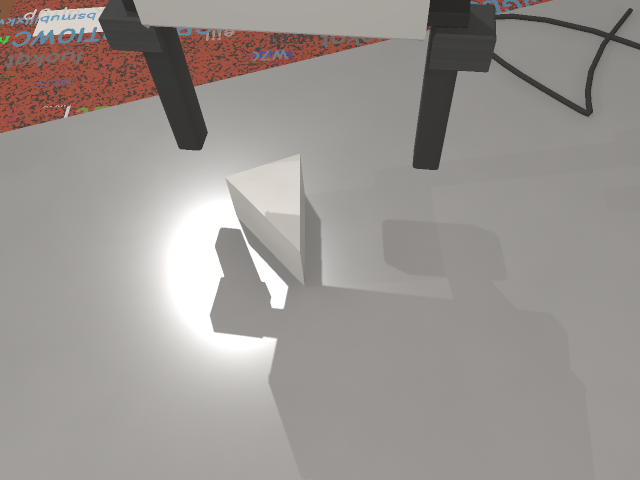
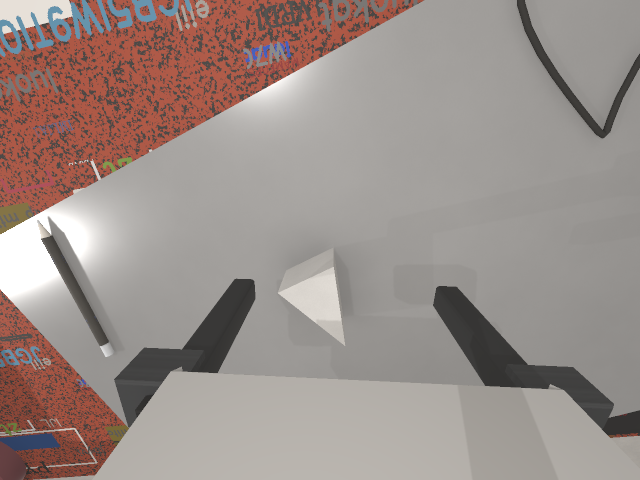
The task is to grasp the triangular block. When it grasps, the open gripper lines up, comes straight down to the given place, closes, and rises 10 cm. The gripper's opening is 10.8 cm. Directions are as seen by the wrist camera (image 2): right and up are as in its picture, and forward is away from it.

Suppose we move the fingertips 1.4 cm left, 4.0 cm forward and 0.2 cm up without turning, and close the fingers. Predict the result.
It's held firmly, and lifts cleanly.

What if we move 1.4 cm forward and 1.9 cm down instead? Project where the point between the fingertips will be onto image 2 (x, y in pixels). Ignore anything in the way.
[341, 316]

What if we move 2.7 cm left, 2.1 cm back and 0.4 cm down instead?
[296, 308]
